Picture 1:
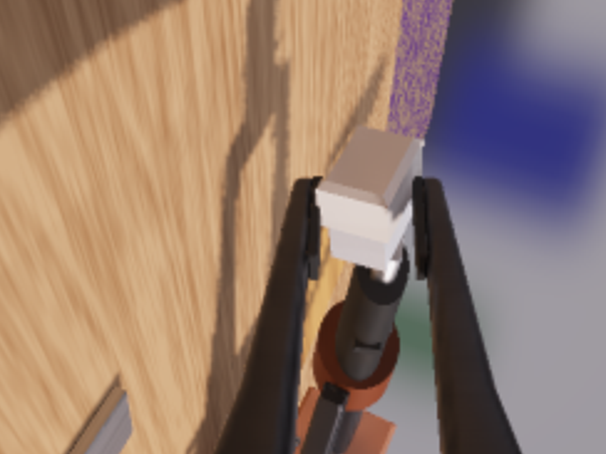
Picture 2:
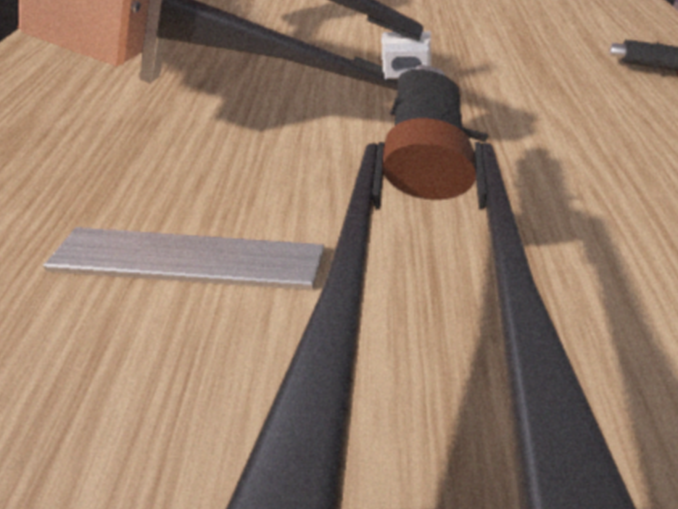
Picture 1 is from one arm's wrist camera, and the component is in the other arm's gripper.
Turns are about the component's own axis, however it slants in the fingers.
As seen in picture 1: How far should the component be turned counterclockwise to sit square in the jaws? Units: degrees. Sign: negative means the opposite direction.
-19

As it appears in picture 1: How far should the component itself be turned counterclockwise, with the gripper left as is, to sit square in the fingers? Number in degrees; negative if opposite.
-19
